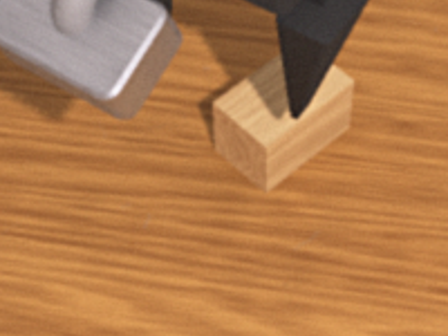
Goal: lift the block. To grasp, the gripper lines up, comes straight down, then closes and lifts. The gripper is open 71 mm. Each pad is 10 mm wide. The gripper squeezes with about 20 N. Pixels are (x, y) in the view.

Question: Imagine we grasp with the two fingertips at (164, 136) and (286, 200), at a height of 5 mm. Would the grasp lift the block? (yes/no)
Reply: no
